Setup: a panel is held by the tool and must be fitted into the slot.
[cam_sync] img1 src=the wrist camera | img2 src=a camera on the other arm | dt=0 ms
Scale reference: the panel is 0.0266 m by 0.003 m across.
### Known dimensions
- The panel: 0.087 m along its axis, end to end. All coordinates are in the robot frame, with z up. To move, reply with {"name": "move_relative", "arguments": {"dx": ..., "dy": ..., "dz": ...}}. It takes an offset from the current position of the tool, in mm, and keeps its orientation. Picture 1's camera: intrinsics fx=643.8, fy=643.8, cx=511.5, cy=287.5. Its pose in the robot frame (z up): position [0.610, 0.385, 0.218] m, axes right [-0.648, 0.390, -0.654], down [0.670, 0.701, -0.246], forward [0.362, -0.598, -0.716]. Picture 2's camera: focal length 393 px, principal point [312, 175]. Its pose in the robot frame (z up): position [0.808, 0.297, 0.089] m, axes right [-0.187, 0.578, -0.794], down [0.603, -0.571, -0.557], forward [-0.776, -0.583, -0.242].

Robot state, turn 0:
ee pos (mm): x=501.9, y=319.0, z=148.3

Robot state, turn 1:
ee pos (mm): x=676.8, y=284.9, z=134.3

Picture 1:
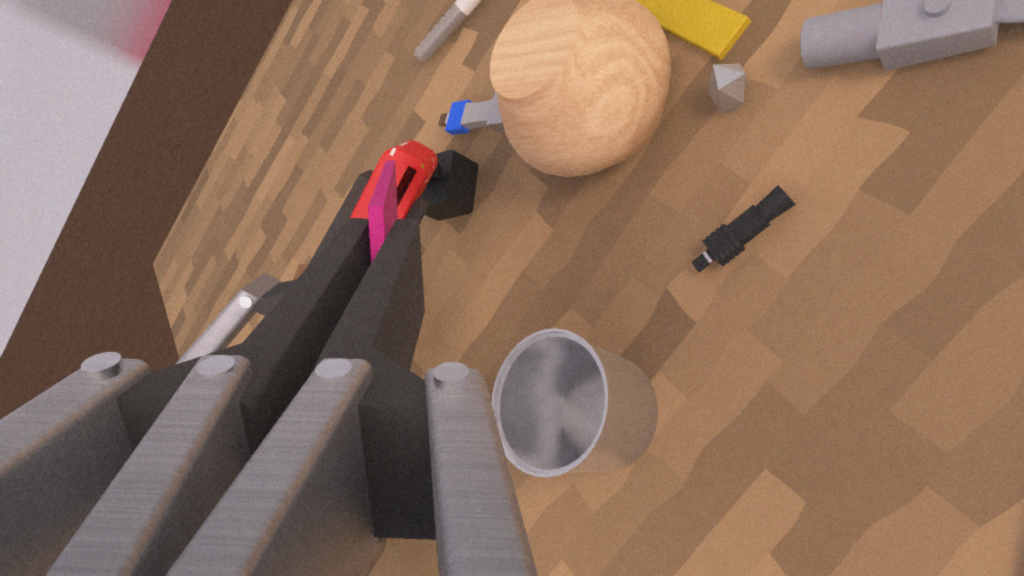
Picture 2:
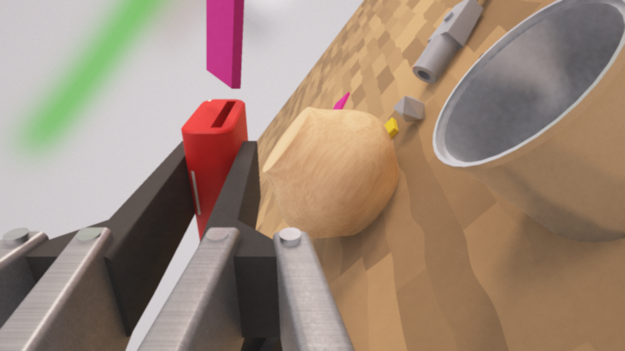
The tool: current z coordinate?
134.3

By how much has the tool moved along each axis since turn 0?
x=174.9, y=-34.1, z=-14.0

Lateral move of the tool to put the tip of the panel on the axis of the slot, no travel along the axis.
{"name": "move_relative", "arguments": {"dx": 2.2, "dy": 0.6, "dz": -0.1}}
